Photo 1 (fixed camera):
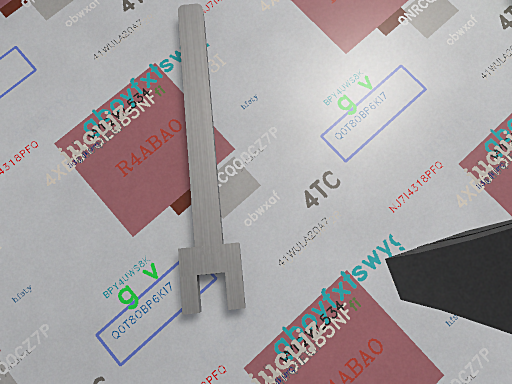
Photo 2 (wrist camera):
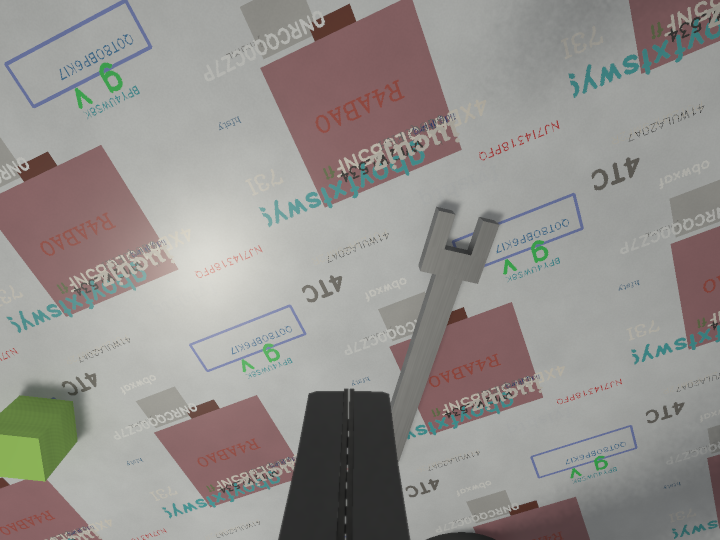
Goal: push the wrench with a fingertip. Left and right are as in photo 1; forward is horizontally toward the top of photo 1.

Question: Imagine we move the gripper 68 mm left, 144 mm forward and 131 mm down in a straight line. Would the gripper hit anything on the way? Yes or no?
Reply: No
